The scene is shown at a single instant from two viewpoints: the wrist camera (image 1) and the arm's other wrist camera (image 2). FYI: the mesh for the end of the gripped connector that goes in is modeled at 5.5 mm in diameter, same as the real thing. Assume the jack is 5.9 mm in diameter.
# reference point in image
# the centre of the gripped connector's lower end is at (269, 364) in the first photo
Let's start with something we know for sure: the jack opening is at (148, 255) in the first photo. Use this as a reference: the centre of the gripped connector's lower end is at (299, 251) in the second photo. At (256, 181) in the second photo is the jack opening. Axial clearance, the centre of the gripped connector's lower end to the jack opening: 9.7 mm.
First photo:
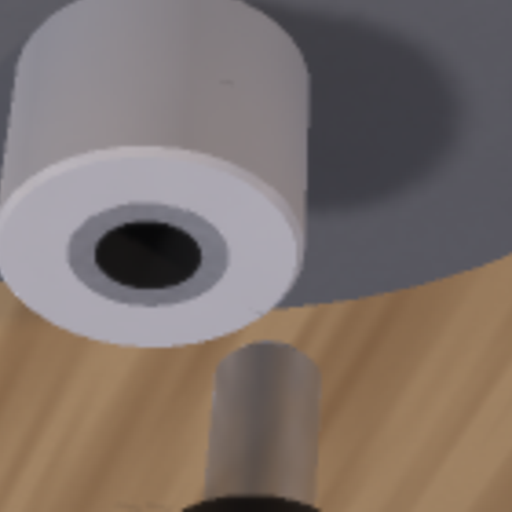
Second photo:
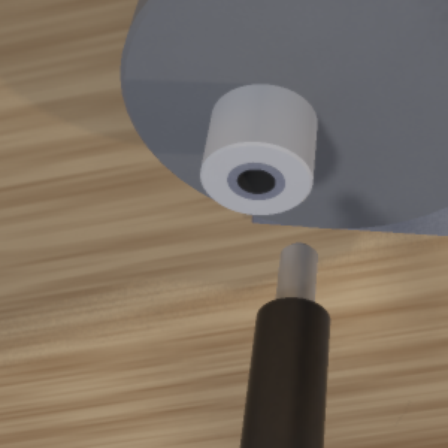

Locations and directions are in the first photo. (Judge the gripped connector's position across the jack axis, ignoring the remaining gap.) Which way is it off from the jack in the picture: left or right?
Right
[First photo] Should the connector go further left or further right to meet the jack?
left
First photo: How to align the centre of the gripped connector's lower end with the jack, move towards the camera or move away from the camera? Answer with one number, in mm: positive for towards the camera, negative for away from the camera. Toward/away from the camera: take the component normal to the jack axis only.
-4.1
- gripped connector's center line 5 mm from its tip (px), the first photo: (262, 449)
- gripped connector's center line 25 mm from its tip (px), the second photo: (284, 422)
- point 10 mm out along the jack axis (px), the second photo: (248, 238)
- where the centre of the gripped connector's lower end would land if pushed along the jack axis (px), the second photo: (304, 196)
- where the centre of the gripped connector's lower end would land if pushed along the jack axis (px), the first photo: (275, 211)
